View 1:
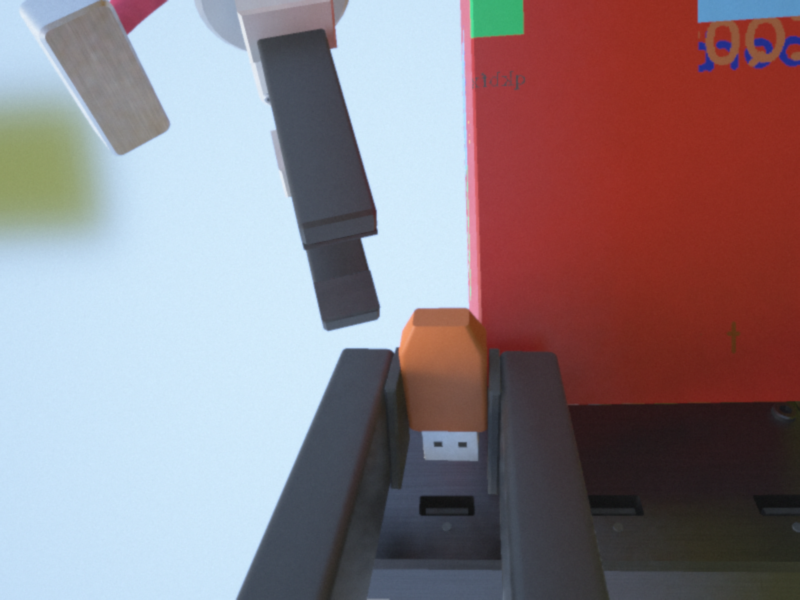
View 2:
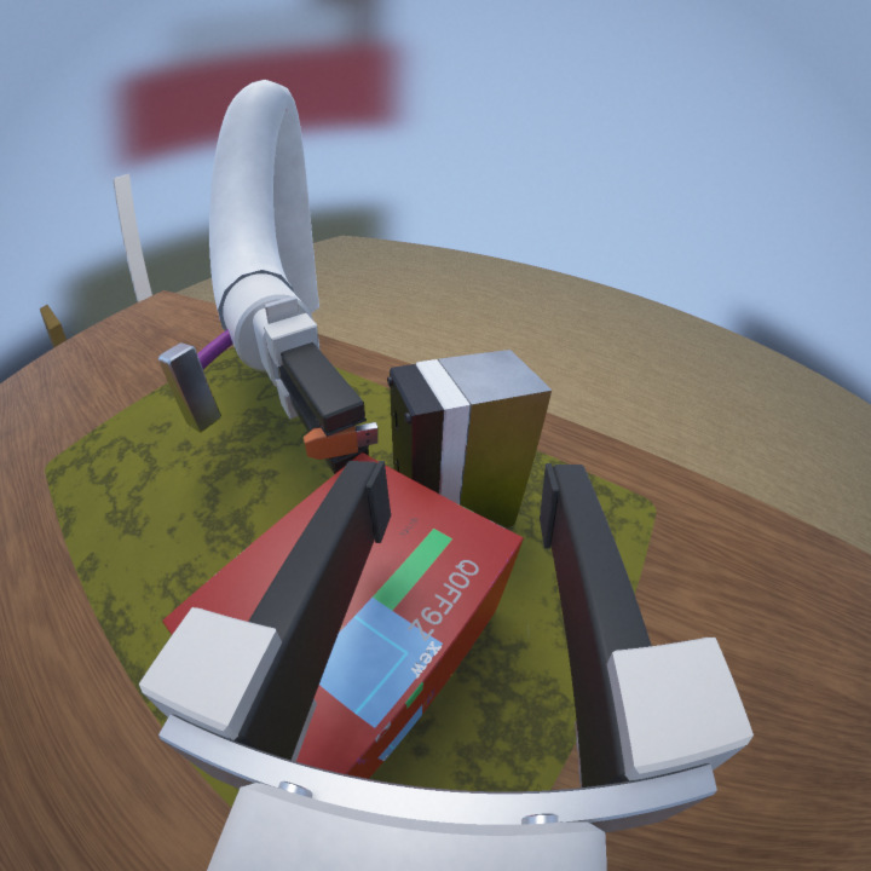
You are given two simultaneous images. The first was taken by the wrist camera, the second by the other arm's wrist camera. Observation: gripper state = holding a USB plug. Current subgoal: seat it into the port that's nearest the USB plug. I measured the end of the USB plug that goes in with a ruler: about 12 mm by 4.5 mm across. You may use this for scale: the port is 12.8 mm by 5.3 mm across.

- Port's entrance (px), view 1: (446, 505)
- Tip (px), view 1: (452, 452)
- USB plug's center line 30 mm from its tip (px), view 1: (444, 355)
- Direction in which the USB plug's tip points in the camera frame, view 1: [0.10, 0.78, 0.61]
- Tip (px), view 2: (377, 433)
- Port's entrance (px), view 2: (396, 420)
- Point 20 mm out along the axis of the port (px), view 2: (361, 427)
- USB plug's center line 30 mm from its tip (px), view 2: (323, 443)
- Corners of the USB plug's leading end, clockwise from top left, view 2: (375, 422), (377, 427), (378, 443), (376, 438)
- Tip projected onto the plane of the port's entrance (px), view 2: (399, 428)
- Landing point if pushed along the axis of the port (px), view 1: (453, 485)
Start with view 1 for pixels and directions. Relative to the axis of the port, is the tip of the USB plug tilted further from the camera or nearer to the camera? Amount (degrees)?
Nearer, 1°
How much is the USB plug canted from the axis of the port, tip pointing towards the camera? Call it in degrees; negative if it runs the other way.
1
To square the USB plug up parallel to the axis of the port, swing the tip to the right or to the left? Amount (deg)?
Left, 1°
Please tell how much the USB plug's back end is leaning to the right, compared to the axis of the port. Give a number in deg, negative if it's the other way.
-1
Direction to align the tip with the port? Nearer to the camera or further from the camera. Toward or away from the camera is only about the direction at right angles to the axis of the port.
Nearer
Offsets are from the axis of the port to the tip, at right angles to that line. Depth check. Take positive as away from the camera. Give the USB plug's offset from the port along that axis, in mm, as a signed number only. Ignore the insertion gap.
+5.4
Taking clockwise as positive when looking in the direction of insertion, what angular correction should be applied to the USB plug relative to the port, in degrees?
-3°
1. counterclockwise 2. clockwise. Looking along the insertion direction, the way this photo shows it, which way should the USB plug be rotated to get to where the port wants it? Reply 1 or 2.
1
